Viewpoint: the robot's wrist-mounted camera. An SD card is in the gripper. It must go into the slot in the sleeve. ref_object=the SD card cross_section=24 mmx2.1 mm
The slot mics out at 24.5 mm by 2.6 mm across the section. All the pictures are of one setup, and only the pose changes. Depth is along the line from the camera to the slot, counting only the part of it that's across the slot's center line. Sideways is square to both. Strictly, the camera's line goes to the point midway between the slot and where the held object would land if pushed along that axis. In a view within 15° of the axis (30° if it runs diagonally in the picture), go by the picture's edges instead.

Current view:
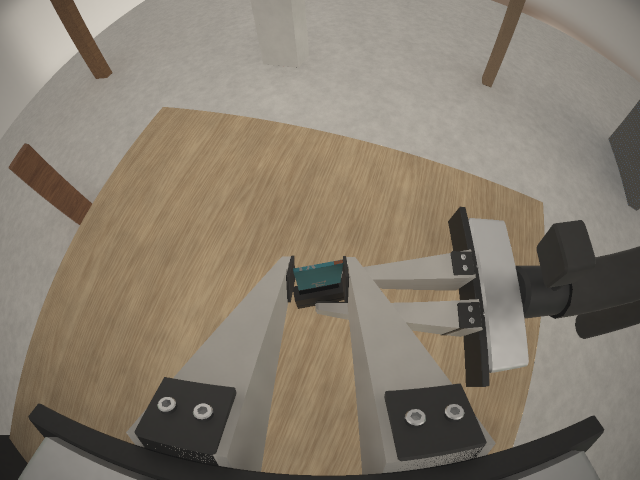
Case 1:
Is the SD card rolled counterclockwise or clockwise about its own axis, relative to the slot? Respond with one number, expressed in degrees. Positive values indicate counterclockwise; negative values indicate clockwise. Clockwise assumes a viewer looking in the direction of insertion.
0

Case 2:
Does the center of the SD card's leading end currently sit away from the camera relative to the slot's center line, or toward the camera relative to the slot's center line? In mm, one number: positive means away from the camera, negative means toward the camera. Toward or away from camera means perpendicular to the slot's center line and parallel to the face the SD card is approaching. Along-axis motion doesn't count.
0.0

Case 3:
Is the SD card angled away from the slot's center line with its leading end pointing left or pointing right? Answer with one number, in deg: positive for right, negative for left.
0

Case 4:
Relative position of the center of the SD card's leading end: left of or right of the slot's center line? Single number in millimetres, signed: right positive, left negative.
0.2

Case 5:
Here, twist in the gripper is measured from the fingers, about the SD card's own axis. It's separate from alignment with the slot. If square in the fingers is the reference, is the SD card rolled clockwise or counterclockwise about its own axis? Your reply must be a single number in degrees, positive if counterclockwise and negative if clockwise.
12
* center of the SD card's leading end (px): (319, 284)
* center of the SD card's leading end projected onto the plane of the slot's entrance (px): (319, 289)
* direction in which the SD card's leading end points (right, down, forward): [0.01, 0.42, 0.91]

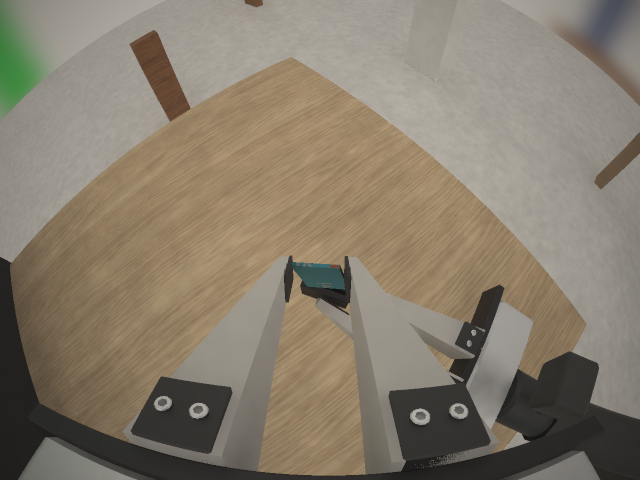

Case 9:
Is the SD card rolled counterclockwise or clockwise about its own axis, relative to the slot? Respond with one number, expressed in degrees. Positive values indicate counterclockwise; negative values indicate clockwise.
12

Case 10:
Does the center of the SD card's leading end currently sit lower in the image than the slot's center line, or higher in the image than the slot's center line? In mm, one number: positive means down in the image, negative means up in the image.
2.4

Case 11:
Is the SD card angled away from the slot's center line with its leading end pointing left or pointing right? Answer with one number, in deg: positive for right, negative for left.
13

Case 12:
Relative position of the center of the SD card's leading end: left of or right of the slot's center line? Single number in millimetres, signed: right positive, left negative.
0.3

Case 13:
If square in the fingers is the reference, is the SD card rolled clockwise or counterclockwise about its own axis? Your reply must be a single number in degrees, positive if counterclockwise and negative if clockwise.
-8
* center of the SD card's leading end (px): (328, 286)
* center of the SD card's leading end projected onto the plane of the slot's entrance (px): (327, 290)
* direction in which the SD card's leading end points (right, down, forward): [0.22, 0.45, 0.86]

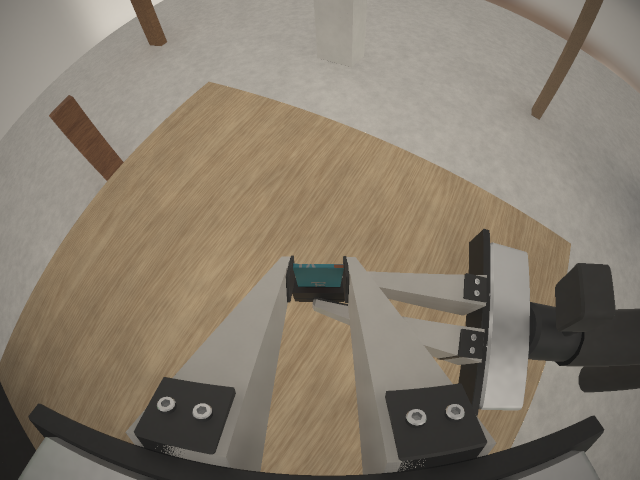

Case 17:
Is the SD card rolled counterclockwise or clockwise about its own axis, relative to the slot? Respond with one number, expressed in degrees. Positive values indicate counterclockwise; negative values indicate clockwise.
0

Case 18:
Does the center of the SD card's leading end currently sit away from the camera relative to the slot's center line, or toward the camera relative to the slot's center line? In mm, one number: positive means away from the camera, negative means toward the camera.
0.1

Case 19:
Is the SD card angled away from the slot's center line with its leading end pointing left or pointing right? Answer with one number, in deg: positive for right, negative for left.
0

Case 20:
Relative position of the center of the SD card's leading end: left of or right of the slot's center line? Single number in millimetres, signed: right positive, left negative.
0.0

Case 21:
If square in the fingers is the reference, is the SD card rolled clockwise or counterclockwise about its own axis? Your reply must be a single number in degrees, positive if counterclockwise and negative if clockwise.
0
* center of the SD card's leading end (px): (319, 285)
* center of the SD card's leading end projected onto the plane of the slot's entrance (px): (319, 285)
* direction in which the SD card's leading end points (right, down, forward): [0.01, 0.42, 0.91]

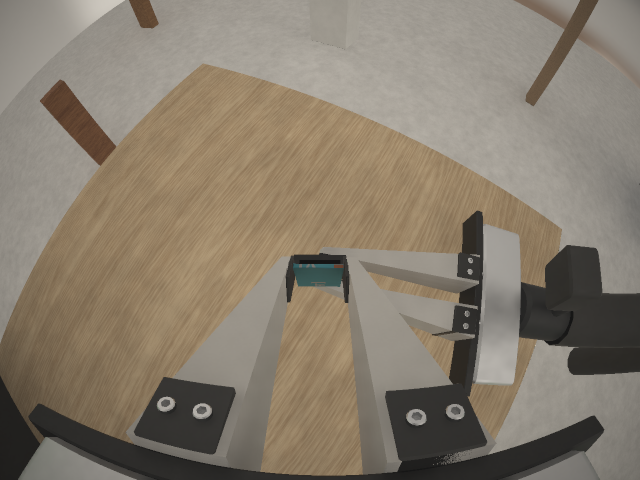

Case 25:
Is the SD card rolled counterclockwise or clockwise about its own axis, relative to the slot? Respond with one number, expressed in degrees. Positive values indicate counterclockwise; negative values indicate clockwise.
-1

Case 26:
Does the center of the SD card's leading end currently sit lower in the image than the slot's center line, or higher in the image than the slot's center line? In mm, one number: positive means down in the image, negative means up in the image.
14.6

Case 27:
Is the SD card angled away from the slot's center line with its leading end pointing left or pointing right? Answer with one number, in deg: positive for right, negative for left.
2

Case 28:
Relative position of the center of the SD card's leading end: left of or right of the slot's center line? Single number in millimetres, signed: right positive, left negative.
-0.4

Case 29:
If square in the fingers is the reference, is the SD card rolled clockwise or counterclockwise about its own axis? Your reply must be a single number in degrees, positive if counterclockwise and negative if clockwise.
0
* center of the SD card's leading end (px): (319, 284)
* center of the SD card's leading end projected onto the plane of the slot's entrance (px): (319, 286)
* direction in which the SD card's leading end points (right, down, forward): [0.01, 0.42, 0.91]

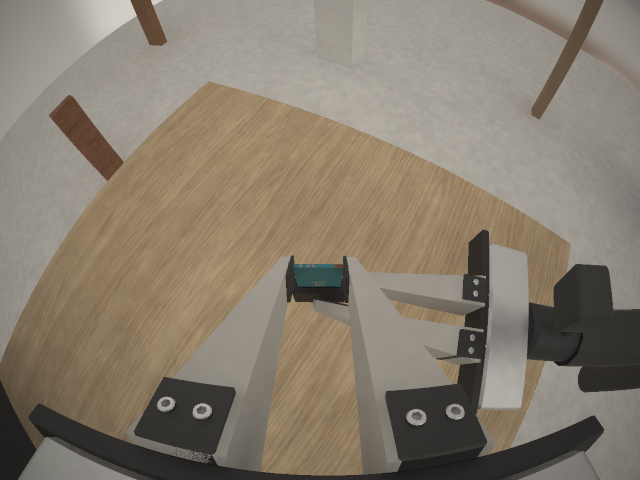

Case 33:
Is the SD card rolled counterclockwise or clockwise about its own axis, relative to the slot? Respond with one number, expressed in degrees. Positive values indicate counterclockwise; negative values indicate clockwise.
0

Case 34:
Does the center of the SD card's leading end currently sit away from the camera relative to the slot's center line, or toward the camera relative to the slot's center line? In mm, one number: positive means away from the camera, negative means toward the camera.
0.0

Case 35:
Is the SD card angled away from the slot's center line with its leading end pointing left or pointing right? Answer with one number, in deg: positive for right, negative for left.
0

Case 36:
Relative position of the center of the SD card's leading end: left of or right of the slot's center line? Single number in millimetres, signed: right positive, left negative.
0.0

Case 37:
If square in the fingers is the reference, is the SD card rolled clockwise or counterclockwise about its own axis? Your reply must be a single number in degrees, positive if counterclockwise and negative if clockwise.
0
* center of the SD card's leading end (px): (319, 284)
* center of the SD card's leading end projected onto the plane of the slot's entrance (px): (319, 285)
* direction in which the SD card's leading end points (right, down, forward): [0.01, 0.42, 0.91]

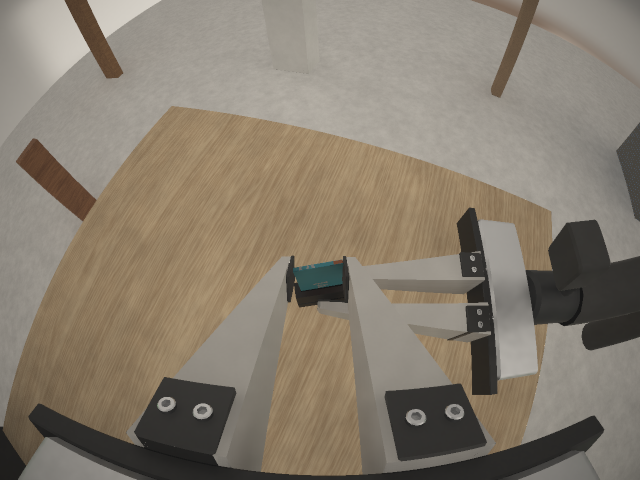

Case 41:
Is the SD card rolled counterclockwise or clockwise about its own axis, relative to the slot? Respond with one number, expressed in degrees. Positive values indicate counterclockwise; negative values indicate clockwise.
0

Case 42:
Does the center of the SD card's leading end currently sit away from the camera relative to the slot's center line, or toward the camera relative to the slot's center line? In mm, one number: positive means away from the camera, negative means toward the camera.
0.2

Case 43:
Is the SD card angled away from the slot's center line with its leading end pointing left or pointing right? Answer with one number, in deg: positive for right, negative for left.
3

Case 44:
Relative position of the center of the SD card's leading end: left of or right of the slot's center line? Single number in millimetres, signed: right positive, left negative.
0.0

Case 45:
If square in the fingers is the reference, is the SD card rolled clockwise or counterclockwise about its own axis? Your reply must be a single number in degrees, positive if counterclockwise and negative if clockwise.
10
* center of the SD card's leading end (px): (321, 285)
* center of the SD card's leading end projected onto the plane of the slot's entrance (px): (321, 286)
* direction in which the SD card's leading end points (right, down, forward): [0.06, 0.44, 0.89]

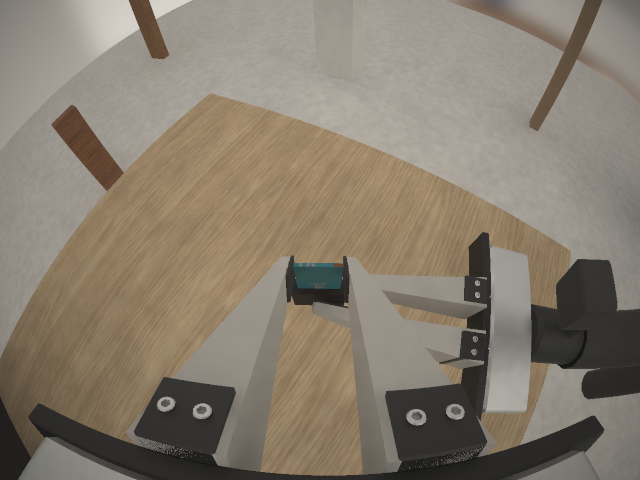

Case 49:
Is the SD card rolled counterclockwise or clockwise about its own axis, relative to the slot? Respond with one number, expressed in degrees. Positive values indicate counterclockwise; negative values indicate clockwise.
0

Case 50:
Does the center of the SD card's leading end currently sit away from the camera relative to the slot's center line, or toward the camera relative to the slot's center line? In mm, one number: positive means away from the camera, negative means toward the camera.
-0.1

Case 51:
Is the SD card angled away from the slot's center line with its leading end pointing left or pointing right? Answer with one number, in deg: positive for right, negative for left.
0

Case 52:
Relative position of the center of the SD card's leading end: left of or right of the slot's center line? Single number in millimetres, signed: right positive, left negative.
0.1

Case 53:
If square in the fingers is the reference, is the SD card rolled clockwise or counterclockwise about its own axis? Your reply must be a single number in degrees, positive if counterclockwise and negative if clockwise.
0
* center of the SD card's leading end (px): (319, 287)
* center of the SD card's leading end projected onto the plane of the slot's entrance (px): (319, 287)
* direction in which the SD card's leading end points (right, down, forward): [0.01, 0.47, 0.88]

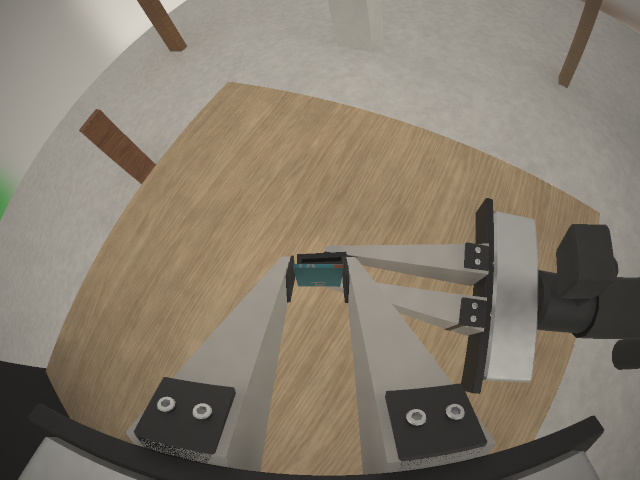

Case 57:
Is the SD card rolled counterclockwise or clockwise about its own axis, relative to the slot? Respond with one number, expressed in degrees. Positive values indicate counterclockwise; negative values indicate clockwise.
0

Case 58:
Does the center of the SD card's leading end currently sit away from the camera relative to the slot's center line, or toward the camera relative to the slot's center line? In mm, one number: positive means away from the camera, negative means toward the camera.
-16.1

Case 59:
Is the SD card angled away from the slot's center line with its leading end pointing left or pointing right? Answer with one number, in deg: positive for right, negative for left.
-9

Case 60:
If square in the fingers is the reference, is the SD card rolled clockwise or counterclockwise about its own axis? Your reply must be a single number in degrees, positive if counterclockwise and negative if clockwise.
0
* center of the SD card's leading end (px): (319, 284)
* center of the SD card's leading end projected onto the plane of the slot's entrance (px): (321, 288)
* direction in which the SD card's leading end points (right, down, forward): [0.01, 0.42, 0.91]
